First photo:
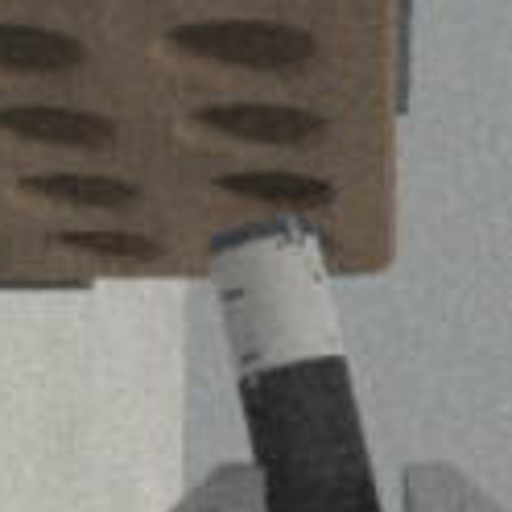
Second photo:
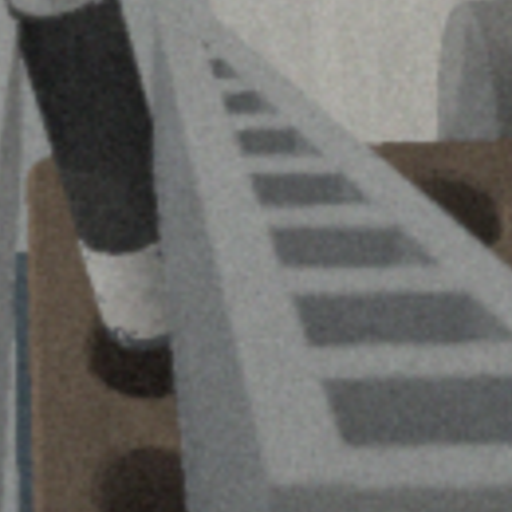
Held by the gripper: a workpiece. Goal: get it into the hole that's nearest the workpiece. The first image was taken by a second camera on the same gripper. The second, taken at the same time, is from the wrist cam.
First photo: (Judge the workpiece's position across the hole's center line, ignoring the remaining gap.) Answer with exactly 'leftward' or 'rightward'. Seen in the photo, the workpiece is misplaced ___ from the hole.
leftward

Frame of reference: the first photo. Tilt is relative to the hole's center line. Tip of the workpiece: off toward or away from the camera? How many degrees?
Toward, 3°

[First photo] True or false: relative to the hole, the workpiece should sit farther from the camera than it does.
False

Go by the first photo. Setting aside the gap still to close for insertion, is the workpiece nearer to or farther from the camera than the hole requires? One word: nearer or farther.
farther

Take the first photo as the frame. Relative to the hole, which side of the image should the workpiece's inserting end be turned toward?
Right
